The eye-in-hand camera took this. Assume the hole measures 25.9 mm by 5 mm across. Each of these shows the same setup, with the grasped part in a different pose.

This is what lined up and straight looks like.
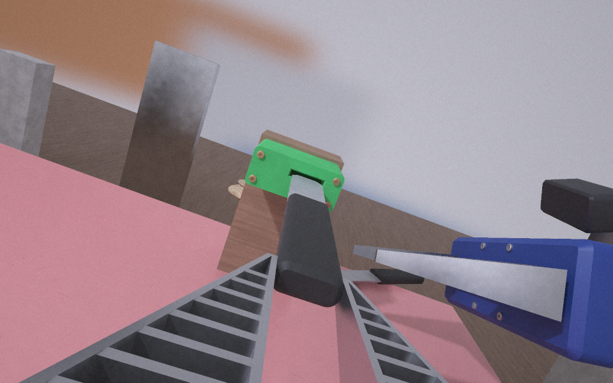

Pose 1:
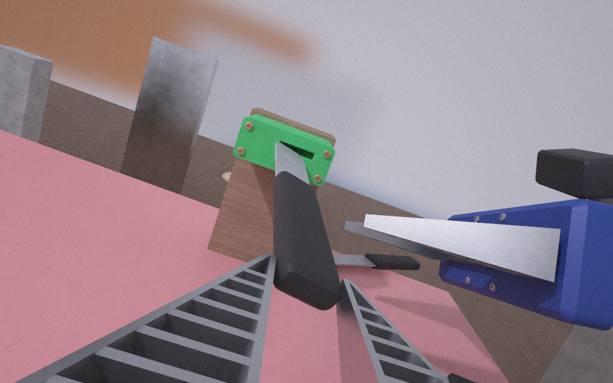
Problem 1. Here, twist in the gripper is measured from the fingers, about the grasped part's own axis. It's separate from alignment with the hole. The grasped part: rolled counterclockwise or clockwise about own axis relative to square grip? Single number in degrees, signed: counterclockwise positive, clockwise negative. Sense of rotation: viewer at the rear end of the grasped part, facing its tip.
-14

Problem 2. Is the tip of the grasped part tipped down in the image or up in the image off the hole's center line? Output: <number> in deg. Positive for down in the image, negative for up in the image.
-9

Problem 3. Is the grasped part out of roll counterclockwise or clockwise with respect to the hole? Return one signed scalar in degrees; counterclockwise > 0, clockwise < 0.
-14
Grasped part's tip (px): [288, 148]

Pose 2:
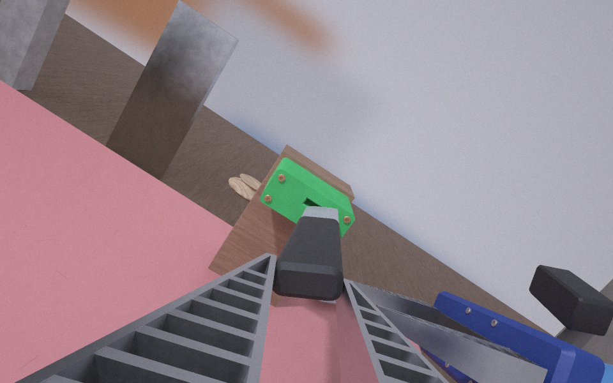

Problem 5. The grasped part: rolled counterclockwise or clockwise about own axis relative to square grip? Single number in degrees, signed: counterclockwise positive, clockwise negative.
+15

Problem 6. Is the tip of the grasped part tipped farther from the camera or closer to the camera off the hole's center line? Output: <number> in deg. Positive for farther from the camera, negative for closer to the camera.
+10

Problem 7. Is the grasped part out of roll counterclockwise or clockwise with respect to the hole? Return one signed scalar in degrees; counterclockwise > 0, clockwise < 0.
+29
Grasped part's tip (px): [322, 207]

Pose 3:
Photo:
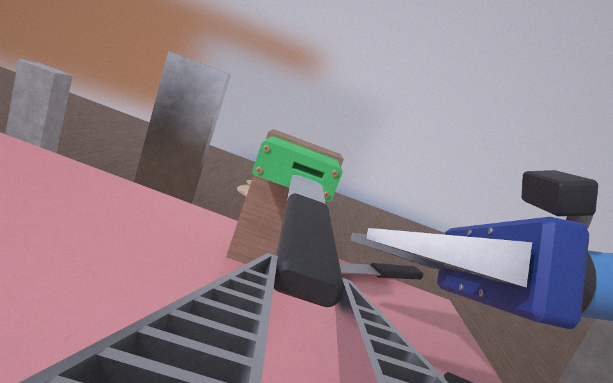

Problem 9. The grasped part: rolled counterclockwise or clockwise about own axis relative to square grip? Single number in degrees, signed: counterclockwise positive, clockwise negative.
0

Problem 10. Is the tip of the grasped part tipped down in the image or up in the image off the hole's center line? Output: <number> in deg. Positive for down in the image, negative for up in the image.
-1

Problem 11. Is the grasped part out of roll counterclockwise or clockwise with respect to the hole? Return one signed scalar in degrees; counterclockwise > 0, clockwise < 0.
0
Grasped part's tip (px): [306, 178]

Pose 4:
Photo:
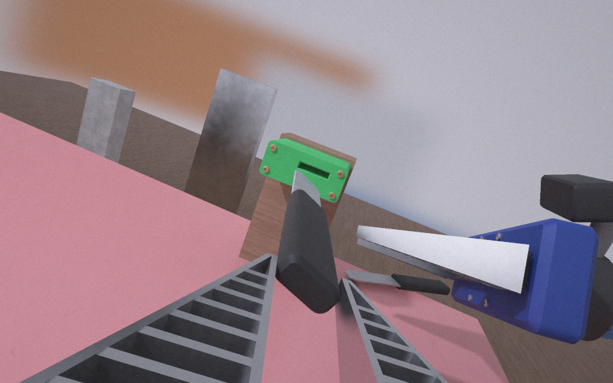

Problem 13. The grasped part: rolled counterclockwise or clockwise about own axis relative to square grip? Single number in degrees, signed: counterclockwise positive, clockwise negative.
-25

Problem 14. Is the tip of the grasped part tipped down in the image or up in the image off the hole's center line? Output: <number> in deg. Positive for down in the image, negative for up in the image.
-4

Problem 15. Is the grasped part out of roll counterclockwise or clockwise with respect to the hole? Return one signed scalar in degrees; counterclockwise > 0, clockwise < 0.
-25
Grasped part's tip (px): [306, 178]

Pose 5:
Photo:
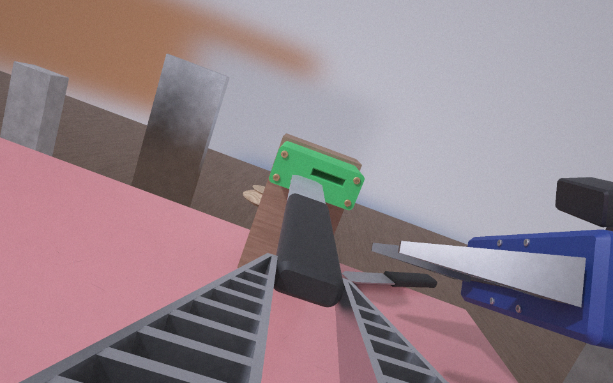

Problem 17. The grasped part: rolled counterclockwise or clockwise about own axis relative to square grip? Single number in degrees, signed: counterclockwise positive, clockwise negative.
0

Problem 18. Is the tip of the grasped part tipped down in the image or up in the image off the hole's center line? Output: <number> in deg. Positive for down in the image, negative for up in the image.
-2

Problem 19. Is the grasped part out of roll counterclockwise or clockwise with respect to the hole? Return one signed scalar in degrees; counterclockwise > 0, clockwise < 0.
0
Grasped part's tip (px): [306, 178]

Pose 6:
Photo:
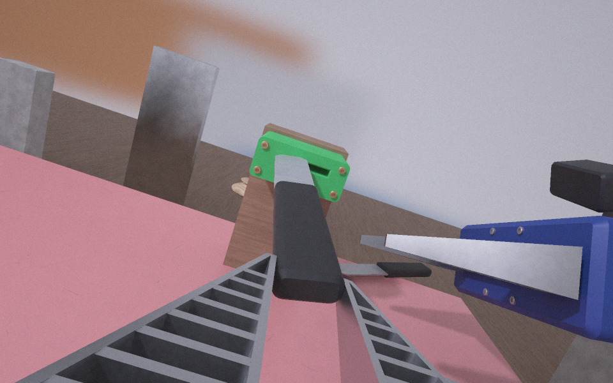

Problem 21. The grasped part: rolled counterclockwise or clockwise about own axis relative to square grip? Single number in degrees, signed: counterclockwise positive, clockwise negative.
+10

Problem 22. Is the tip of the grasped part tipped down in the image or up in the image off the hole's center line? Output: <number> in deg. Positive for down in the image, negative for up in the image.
-7

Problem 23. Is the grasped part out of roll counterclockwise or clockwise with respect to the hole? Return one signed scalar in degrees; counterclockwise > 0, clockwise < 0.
+9
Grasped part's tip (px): [290, 156]

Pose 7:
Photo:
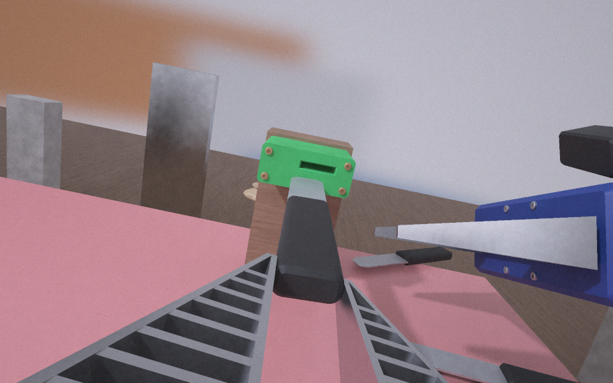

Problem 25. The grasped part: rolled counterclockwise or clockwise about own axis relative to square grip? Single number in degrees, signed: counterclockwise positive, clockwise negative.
+10

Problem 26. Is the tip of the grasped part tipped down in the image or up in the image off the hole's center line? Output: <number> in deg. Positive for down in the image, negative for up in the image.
0

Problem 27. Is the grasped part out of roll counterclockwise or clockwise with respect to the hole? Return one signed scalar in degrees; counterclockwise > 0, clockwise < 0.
+2
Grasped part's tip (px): [306, 178]
